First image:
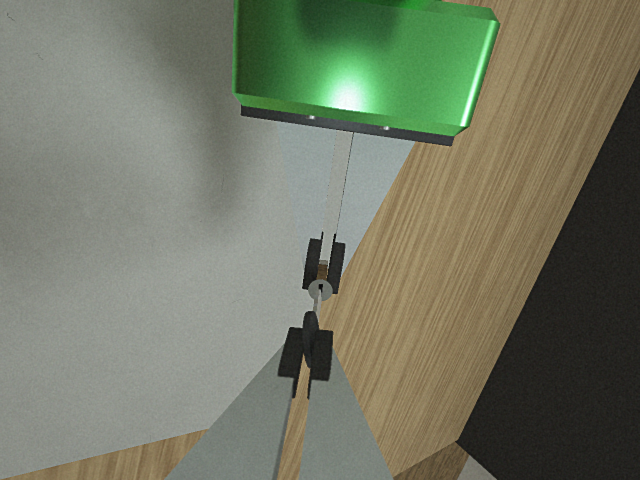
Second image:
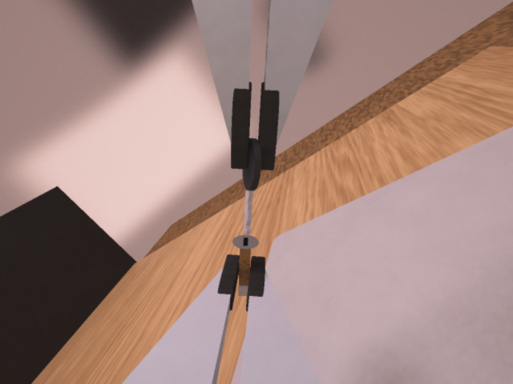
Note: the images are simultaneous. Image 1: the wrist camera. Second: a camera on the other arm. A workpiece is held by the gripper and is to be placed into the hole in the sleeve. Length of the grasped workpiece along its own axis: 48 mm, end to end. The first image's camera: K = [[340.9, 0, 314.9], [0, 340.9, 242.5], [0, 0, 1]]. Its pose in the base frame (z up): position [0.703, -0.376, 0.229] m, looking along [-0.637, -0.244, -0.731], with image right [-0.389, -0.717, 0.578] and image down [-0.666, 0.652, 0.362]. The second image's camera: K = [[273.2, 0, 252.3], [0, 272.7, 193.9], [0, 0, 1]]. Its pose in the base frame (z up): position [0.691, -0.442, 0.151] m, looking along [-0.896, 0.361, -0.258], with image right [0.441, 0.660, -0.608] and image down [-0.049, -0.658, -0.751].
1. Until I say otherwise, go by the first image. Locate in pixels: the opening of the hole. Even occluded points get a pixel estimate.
[320, 290]
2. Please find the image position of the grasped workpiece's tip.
[319, 291]
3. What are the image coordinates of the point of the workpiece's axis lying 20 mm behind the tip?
[315, 315]
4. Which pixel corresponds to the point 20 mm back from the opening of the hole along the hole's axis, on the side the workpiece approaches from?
[318, 308]
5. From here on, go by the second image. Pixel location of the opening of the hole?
[245, 241]
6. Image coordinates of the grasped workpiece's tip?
[246, 234]
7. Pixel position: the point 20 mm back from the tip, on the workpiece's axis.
[249, 196]
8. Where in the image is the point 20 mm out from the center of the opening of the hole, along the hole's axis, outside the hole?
[247, 207]
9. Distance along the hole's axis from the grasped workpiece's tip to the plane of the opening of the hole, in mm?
6.4 mm
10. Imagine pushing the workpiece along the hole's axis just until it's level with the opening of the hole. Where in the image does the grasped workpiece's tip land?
[246, 244]
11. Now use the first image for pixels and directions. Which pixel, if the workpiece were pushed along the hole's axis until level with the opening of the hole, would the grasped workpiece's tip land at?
[319, 286]
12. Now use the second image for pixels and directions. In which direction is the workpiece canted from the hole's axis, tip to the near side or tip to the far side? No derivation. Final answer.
near side
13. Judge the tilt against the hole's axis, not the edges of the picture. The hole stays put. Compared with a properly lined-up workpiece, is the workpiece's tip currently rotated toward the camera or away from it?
The tip is rotated 10° toward the camera.
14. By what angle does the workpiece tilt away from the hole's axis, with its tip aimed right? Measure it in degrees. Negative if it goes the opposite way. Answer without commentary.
-1
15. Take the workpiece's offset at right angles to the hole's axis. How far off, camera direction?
2.8 mm too close to the camera.
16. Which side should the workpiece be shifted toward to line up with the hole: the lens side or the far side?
the far side
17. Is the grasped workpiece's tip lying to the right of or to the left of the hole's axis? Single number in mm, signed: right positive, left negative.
+0.5
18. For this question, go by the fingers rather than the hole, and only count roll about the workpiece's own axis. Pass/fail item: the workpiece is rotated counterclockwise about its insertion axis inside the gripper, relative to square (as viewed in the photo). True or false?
True
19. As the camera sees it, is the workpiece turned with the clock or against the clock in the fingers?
against
